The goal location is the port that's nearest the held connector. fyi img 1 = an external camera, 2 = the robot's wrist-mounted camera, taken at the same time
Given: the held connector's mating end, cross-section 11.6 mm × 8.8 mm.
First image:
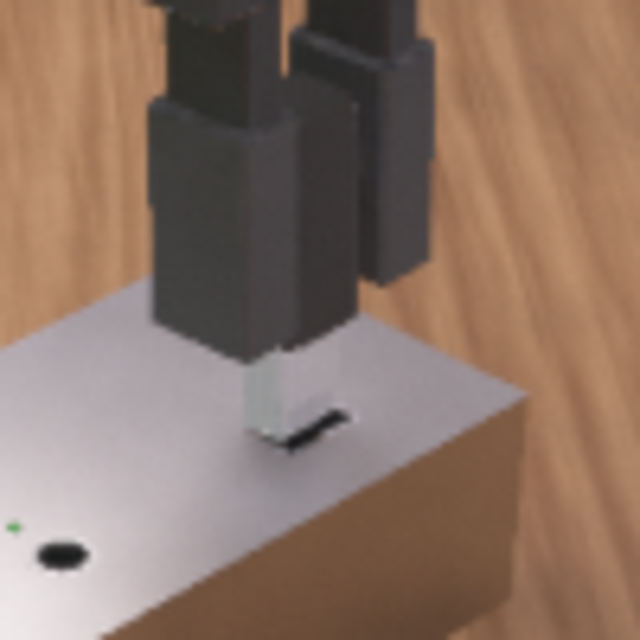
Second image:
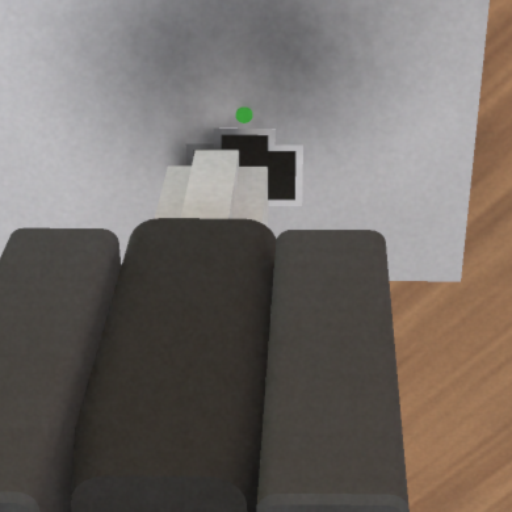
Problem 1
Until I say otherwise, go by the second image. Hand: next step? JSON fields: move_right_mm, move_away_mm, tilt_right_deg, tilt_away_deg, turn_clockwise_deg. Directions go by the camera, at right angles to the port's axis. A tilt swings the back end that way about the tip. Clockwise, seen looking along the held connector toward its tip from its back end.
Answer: {"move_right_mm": 2.9, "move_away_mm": -0.6, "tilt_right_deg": 1, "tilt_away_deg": 2, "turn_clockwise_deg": 1}
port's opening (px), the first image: (303,423)
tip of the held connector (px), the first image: (290,416)
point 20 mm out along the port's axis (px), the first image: (310,294)
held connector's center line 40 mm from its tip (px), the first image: (290,148)
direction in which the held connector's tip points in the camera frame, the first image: [0.05, 0.84, 0.54]
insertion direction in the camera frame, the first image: [0.02, 0.83, 0.55]
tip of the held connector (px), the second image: (218,189)
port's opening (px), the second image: (245,175)
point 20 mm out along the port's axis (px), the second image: (234,288)
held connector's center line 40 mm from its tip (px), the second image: (173,460)
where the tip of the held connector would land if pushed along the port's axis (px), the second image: (220,176)
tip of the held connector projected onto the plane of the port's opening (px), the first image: (289,432)
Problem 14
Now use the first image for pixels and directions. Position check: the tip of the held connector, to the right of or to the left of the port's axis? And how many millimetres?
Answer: left, 2 mm
